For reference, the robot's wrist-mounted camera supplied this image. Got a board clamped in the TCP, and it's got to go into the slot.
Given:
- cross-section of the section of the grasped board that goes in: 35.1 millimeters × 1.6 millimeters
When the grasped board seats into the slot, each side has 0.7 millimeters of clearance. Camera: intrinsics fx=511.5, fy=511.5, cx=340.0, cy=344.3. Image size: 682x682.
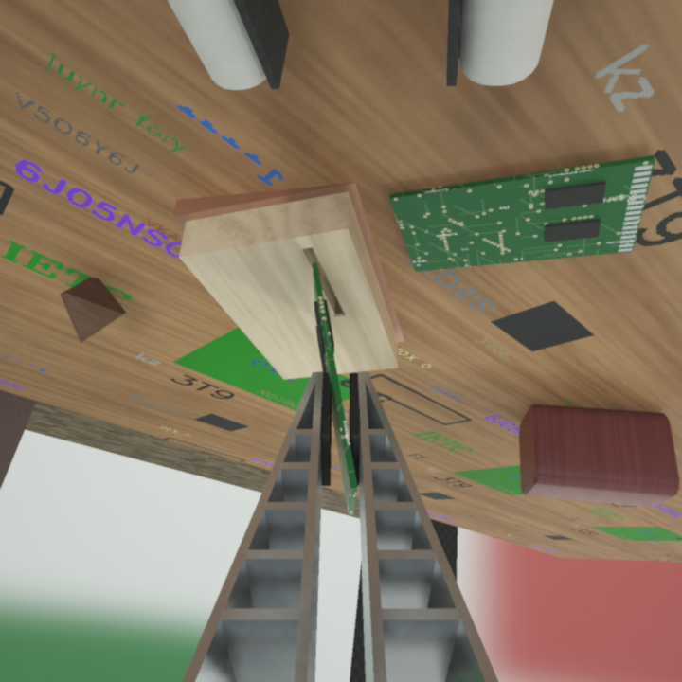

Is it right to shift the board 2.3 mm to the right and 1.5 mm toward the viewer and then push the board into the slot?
No. Swing the board's tail end 9.9° to the left, pivoting on its tip. Turn it 14.5° anticlockwise, as seen from its tail end. Then make that move, and slide it straight in.

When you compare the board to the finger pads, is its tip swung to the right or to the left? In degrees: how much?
9.5° left
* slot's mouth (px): (324, 285)
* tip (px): (316, 296)
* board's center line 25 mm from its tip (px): (329, 367)
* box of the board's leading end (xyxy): [311, 261, 321, 324]
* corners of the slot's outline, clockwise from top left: (301, 250), (311, 249), (343, 314), (334, 315)
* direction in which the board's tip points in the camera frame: [-0.16, -0.87, 0.46]
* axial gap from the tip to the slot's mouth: 3.1 mm
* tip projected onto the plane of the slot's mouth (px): (317, 288)
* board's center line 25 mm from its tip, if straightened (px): (314, 368)
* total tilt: 9.9°
